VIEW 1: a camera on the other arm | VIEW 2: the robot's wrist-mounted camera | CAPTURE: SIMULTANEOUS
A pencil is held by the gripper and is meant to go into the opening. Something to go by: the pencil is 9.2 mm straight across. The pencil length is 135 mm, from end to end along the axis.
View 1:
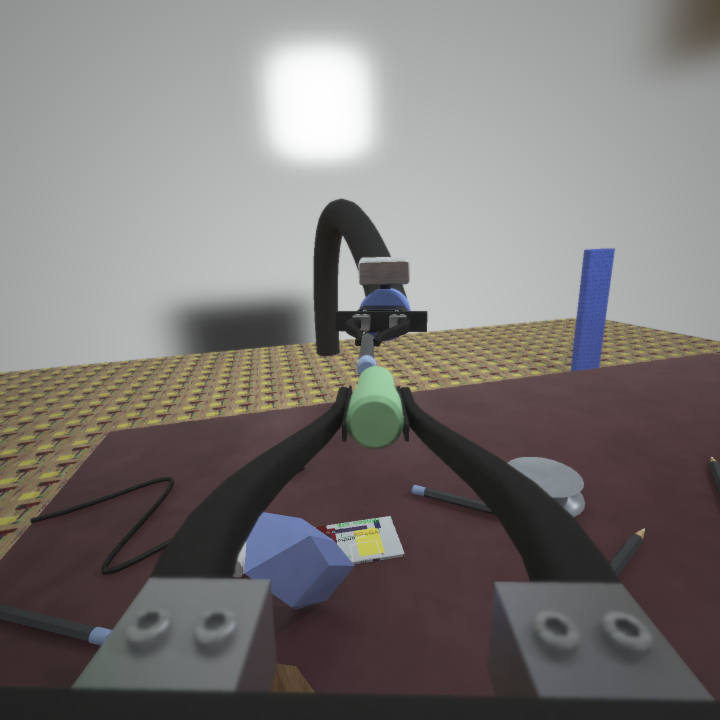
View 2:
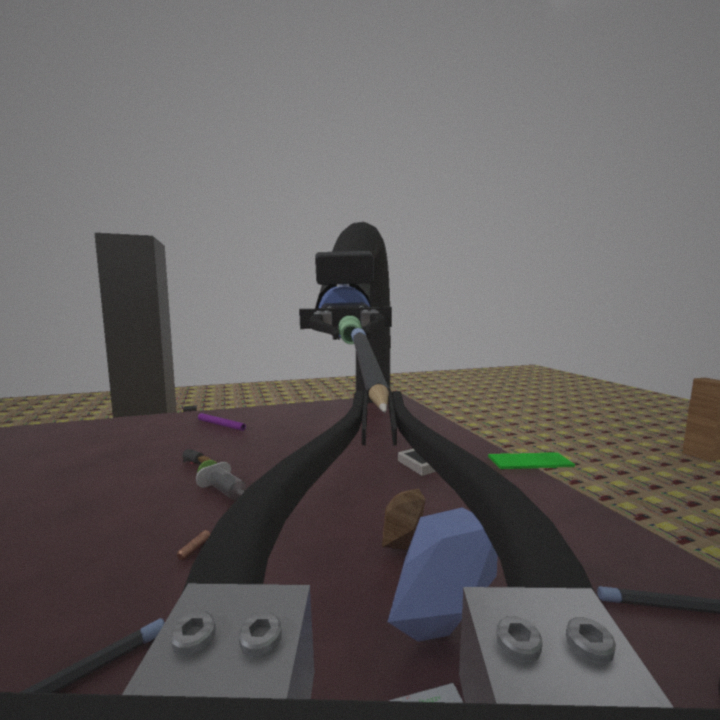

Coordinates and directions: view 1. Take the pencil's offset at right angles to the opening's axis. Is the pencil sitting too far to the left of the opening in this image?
Yes
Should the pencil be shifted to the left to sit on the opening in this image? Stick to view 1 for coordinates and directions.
No
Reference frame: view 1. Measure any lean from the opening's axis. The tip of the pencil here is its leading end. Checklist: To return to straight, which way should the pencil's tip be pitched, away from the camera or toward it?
The tip should be pitched 3° away from the camera.
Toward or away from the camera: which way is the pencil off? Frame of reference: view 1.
Toward the camera
